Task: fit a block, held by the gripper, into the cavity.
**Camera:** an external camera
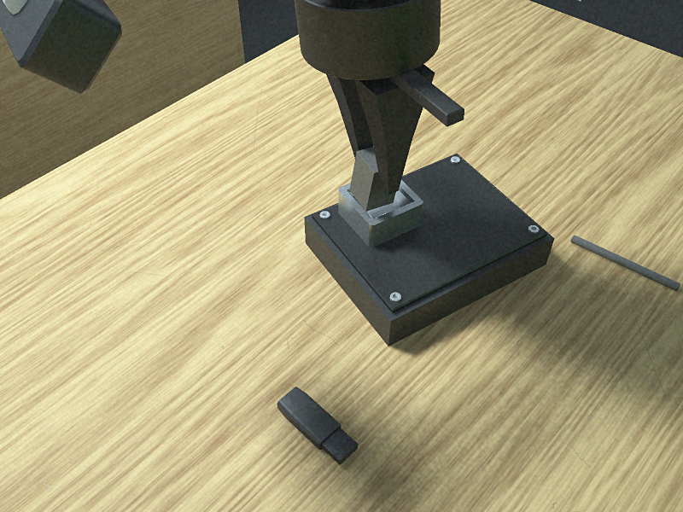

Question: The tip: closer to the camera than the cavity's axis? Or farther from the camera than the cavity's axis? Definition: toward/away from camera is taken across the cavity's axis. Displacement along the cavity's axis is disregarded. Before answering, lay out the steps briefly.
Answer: Tip at (371, 196), cavity at (380, 195)
Gap along the axis ≈ 3.0 mm
Pushed straight in, it lands at (371, 200)
Its miss has a component of 5.5 px closer to the camera
Scale that way ≈ 1.24 px/mm
Offset = 5.5 / 1.24 = 4.4 mm
Answer: closer

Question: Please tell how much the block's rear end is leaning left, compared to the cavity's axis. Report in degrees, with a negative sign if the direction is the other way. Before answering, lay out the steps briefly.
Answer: Tip at (371, 196)
10 mm back along its center line: (374, 183)
If it were straight, that would be at (371, 182)
The difference has a component of 2.4 px right
At about 1.89 px/mm, that's 2.4 / 1.89 = 1.3 mm
Its rear end leans asin(1.3 / 10) = 7° that way, so its tip points left
Answer: -7

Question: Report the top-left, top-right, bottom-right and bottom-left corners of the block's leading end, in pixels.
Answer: (349, 190), (376, 182), (393, 203), (365, 211)

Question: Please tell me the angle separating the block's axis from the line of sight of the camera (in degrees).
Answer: 47

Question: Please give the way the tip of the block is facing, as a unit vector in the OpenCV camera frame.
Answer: [-0.13, 0.65, 0.75]
